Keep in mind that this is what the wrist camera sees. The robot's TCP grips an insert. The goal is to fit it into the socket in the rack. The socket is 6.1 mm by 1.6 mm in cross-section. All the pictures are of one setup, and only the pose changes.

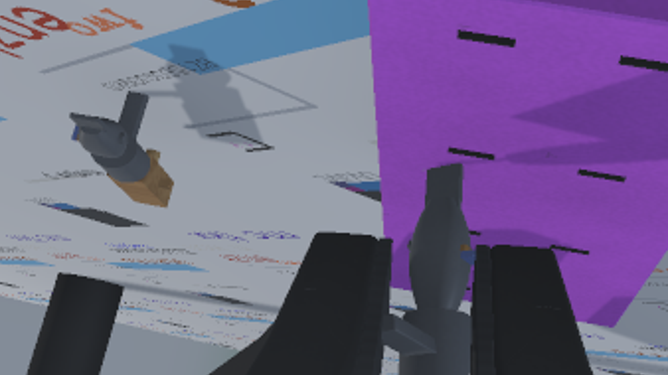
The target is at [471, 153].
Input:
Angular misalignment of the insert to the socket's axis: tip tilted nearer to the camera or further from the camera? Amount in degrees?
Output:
3 deg further

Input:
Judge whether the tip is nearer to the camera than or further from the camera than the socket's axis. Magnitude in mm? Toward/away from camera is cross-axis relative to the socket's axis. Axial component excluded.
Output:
4.9 mm further

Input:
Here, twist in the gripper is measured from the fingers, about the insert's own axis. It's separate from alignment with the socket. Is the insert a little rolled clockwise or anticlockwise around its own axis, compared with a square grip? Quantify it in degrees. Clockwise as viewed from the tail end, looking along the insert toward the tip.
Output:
31 deg anticlockwise

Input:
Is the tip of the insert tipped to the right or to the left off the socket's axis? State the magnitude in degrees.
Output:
6 deg left

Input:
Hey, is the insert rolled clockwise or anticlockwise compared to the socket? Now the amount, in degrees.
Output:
31 deg anticlockwise

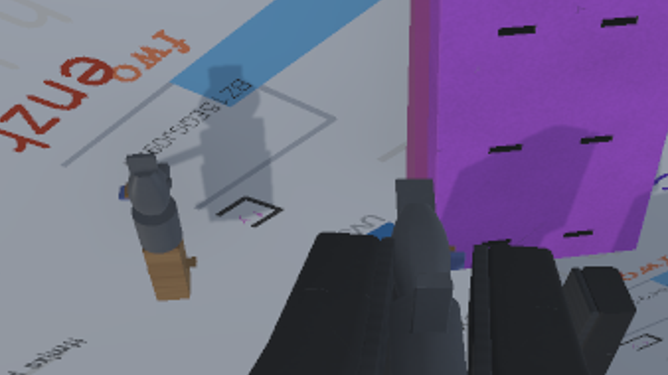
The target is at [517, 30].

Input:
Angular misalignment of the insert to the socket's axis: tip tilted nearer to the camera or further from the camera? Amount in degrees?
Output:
4 deg further

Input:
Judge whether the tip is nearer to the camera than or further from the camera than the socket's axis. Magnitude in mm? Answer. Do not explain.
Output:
3.8 mm nearer

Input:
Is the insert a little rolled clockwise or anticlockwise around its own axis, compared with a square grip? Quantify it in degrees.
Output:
2 deg clockwise

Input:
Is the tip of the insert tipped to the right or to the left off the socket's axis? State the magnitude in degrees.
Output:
3 deg right

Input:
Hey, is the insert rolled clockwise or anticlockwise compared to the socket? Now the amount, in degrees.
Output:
4 deg clockwise

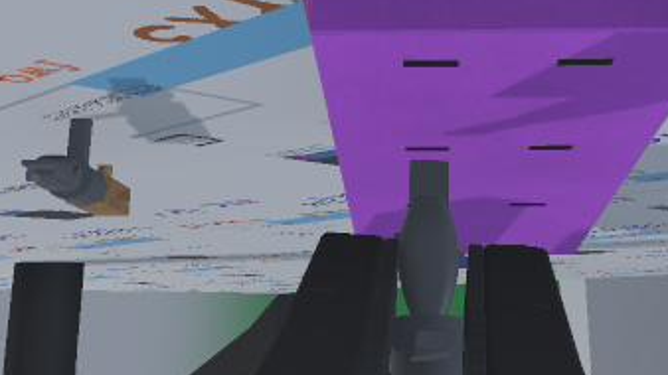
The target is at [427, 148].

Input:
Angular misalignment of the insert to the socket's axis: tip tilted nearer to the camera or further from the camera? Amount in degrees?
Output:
2 deg further

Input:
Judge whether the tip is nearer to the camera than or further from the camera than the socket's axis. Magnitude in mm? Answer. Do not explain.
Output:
3.6 mm nearer

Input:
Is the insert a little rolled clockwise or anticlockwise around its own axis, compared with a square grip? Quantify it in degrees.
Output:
2 deg clockwise

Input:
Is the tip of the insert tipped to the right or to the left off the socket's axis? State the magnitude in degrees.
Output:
1 deg right

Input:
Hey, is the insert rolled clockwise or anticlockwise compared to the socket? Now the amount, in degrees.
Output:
2 deg clockwise

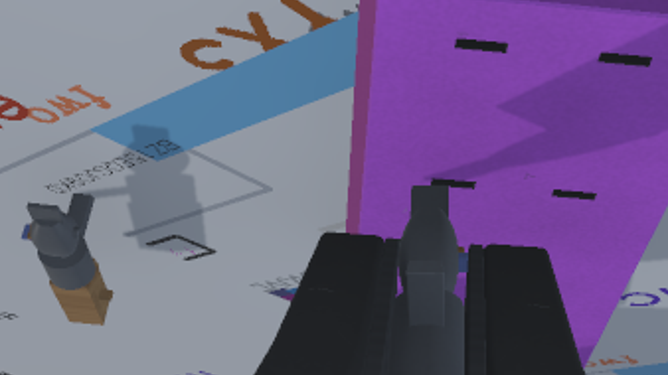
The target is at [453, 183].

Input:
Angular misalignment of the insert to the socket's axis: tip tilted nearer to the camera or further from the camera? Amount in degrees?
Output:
13 deg further

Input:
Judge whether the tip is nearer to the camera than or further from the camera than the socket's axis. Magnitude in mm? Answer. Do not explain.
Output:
0.1 mm nearer

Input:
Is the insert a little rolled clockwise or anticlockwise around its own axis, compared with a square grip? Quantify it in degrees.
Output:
3 deg anticlockwise

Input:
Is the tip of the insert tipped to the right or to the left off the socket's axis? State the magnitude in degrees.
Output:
1 deg left

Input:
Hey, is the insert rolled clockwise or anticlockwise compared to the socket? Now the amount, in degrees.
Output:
7 deg anticlockwise

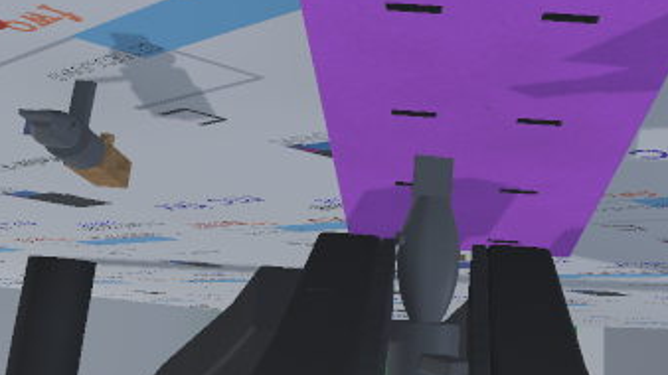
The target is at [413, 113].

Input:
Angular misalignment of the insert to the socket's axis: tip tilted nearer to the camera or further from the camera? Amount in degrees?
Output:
14 deg nearer

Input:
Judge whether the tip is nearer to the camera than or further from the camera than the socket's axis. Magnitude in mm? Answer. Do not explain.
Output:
3.0 mm nearer

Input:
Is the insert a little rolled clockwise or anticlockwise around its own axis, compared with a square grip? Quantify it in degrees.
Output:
23 deg clockwise

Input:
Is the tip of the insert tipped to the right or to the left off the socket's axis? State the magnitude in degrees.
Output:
1 deg left

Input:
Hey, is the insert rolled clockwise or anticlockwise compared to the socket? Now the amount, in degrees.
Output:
23 deg clockwise

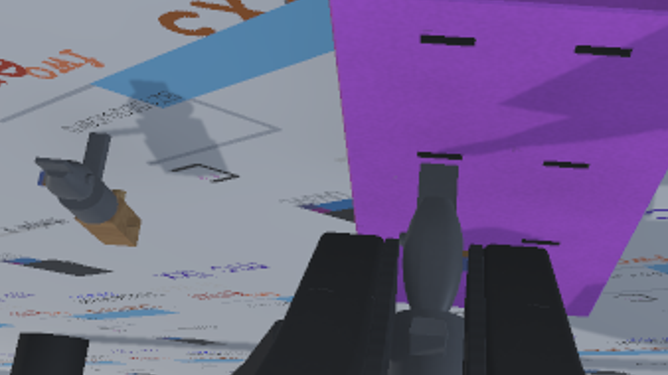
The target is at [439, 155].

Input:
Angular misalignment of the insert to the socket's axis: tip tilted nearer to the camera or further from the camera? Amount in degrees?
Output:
0 deg

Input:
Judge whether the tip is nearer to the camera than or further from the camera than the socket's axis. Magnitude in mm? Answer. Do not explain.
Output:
0.0 mm

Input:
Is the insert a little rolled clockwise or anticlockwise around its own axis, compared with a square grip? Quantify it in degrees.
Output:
0 deg

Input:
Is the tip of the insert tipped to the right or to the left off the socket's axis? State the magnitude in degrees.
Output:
0 deg

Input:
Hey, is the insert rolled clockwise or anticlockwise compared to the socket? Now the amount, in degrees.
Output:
0 deg

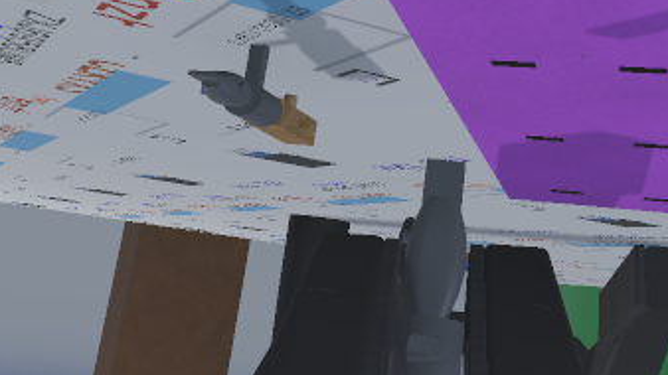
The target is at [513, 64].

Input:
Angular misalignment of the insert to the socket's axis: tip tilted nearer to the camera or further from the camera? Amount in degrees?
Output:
1 deg further

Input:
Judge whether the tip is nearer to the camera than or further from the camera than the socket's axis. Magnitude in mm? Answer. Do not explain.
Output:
4.4 mm further

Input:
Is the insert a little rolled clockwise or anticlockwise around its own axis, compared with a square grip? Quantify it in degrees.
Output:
0 deg

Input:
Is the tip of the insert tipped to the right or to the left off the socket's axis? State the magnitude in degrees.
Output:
2 deg left

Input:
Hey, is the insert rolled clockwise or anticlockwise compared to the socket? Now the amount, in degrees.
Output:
14 deg clockwise

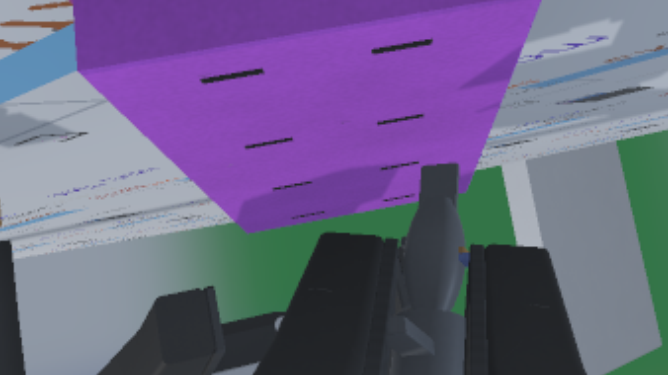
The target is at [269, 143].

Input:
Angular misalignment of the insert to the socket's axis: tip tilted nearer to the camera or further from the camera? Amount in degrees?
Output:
13 deg further

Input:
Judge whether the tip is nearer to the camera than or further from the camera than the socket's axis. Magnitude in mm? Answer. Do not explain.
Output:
7.6 mm further

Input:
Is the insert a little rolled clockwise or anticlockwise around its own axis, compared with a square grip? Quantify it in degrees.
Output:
21 deg anticlockwise

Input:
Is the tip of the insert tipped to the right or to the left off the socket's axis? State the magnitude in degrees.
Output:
15 deg right

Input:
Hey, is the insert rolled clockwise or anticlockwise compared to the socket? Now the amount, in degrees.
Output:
21 deg anticlockwise
